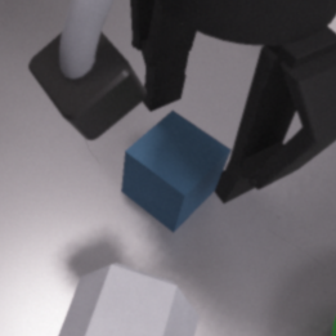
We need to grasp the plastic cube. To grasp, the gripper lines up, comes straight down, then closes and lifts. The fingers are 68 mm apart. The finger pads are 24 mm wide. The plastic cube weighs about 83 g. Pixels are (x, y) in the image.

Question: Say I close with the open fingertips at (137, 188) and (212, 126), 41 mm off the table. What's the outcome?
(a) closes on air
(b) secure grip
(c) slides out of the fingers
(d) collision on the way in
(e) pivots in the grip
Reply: b
